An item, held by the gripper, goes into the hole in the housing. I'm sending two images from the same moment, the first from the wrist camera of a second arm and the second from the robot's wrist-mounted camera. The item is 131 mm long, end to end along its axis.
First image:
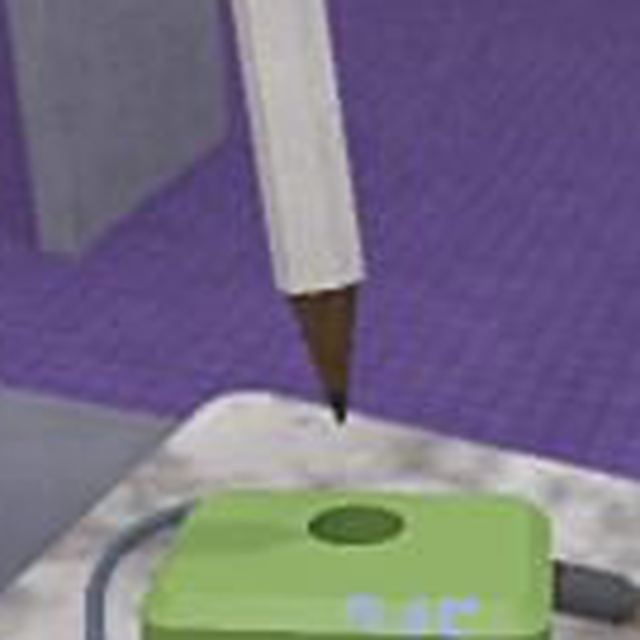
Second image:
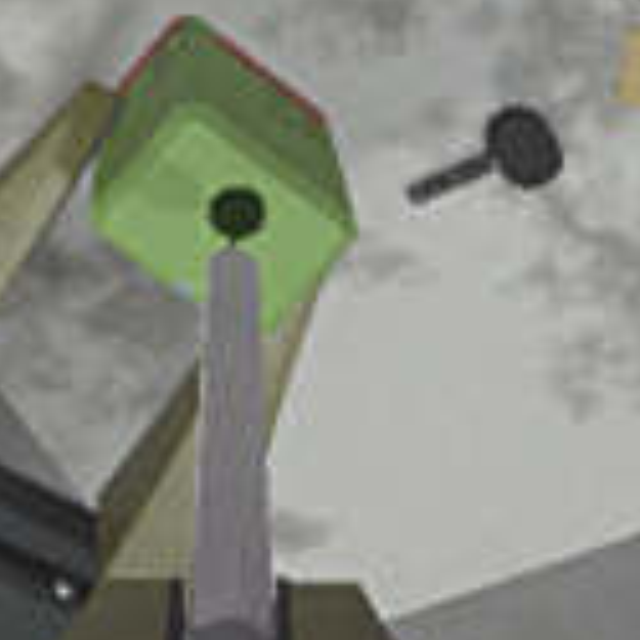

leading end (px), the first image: (341, 422)
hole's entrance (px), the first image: (355, 525)
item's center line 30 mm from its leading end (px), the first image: (294, 114)
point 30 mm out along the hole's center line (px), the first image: (347, 230)
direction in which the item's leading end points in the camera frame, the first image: [0.15, 0.97, 0.18]
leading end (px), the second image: (232, 243)
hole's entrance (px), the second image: (237, 213)
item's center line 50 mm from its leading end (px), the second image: (231, 364)
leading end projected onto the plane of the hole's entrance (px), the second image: (229, 213)
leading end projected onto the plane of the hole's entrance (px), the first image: (345, 528)
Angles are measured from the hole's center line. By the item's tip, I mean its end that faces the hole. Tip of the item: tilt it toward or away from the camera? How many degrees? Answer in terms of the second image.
Toward, 8°
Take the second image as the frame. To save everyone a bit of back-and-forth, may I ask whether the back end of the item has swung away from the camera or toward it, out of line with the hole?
Toward
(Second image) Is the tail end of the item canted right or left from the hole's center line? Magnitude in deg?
left, 2 degrees
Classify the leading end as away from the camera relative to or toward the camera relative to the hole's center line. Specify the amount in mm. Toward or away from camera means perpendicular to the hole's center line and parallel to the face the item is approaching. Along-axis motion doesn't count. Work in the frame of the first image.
toward, 1 mm
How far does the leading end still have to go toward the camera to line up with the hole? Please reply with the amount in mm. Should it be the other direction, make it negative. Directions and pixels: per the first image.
-1
